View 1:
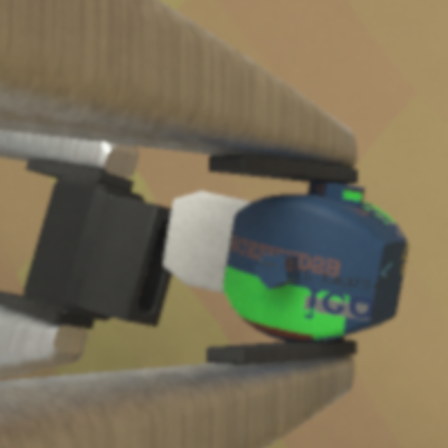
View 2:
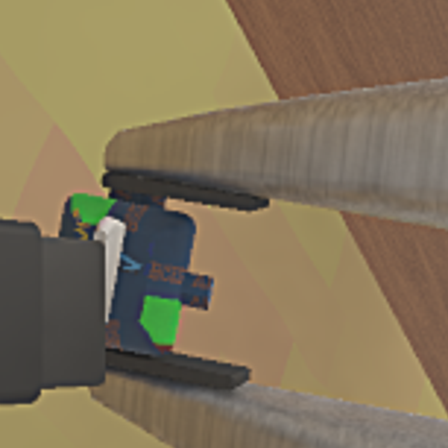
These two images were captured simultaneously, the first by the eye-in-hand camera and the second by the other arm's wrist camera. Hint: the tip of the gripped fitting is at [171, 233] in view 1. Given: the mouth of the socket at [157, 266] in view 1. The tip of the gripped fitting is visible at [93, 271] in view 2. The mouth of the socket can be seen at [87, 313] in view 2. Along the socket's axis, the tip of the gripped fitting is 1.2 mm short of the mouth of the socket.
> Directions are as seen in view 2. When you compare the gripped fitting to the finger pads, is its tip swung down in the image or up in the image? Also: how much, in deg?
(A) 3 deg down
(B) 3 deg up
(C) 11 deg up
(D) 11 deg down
C
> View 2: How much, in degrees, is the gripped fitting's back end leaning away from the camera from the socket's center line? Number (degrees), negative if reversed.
+27
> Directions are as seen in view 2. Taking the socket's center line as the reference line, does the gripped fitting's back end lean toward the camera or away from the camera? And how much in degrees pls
Away, 27 deg
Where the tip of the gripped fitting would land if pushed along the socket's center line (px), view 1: [166, 232]
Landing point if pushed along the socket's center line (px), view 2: [87, 270]
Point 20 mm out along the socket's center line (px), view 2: [175, 314]
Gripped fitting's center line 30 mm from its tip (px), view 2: [126, 275]
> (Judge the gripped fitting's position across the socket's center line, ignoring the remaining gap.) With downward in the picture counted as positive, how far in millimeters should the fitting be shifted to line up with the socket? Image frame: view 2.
+5.2 mm
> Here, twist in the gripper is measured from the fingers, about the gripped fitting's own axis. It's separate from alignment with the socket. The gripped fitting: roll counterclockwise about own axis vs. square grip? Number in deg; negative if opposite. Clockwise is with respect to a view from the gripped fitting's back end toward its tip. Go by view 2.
+4
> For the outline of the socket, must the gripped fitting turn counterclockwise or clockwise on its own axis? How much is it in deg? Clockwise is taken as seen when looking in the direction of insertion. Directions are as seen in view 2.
Clockwise, 11 deg
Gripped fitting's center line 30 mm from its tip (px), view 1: [361, 275]
